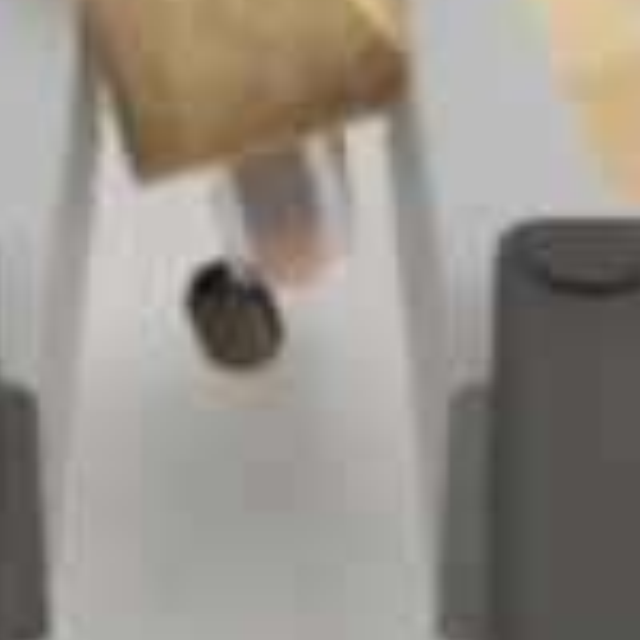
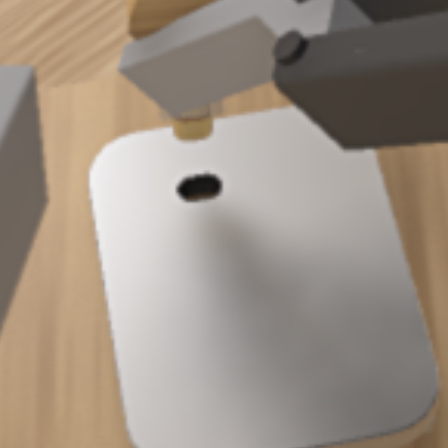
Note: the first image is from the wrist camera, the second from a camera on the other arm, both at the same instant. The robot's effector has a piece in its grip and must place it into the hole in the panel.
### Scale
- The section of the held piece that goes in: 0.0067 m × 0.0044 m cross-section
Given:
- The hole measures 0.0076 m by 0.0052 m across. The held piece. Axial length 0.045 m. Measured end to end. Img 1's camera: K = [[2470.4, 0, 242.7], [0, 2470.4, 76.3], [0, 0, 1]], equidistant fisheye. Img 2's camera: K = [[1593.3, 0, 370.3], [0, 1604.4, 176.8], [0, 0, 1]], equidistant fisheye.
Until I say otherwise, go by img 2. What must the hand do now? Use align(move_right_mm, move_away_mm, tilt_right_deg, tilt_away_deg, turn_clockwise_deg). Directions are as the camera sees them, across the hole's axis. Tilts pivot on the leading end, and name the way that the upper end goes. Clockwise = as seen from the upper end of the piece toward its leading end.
align(0.0, -3.2, 0, 5, -4)
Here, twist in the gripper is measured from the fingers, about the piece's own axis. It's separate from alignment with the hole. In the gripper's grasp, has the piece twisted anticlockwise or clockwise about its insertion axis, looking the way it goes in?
Anticlockwise
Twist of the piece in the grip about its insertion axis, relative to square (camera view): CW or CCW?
CCW
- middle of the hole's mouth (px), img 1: (234, 315)
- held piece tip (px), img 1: (285, 239)
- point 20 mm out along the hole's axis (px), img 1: (232, 202)
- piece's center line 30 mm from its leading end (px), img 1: (243, 43)
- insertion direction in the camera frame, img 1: [0.00, 0.41, 0.91]
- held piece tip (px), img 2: (193, 130)
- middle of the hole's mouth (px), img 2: (199, 187)
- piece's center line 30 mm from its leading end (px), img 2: (182, 18)
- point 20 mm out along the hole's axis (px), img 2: (191, 112)
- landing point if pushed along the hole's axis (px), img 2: (197, 172)
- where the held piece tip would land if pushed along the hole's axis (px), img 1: (282, 301)
